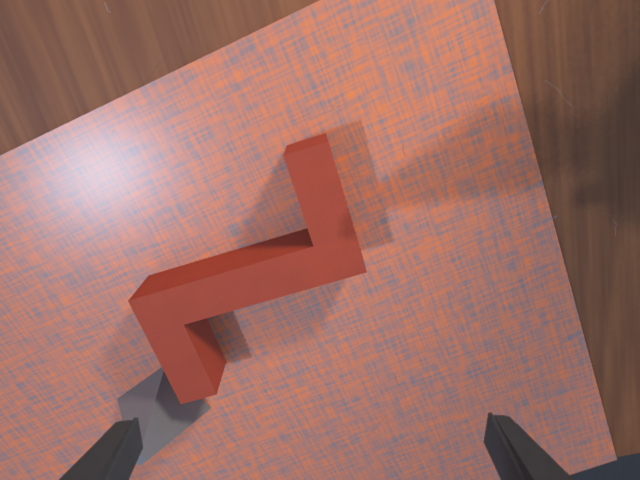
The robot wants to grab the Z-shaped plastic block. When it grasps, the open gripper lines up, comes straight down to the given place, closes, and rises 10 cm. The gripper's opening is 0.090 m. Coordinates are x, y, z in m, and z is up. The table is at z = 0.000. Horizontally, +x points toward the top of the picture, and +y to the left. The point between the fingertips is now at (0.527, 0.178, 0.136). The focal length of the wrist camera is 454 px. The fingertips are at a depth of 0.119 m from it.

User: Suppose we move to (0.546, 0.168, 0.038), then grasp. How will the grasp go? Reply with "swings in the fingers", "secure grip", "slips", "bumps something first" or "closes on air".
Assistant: closes on air
